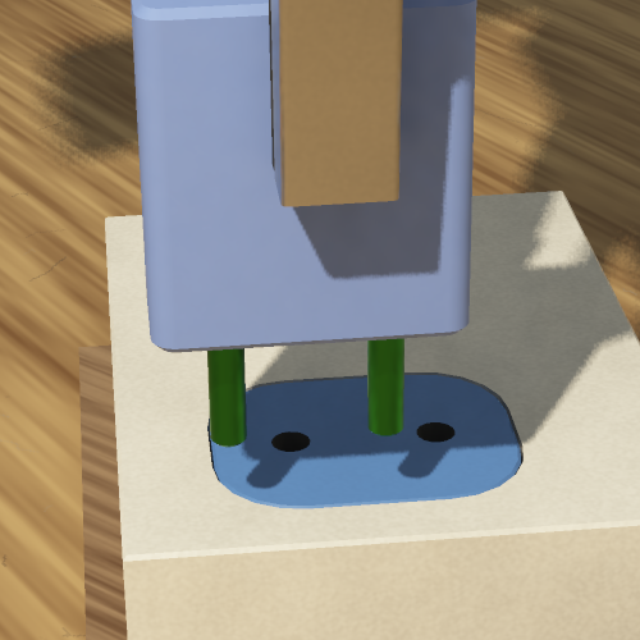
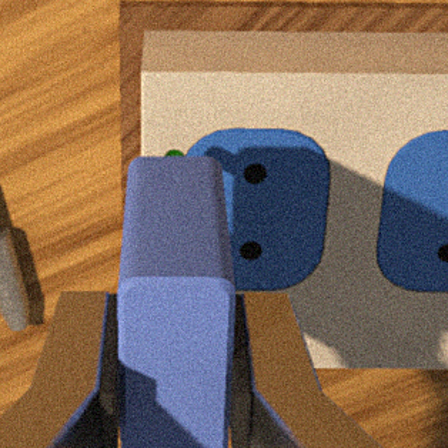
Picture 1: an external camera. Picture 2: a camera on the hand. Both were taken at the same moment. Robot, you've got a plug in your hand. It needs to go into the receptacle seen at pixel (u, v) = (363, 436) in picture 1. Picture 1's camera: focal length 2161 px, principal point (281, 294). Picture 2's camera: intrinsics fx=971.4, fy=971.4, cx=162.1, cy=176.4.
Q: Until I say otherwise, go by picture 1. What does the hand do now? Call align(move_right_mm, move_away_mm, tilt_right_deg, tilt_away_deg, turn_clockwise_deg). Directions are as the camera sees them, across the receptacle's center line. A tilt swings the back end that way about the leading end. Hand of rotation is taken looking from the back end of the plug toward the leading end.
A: align(7.0, 18.1, 0, 0, 0)
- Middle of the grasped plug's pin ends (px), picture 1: (307, 434)
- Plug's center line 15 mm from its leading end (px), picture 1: (305, 324)
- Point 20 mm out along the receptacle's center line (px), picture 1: (363, 300)
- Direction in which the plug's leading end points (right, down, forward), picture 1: [0.02, 0.89, 0.46]
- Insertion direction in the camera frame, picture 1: [0.02, 0.89, 0.46]
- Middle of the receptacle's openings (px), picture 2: (252, 213)
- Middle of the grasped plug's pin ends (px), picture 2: (173, 200)
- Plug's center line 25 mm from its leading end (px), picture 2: (174, 267)
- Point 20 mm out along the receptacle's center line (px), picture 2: (260, 262)
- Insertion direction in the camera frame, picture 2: [0.01, -0.45, 0.89]
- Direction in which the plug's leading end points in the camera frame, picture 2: [0.01, -0.45, 0.89]
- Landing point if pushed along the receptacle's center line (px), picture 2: (173, 175)
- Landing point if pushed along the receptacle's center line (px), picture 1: (308, 513)
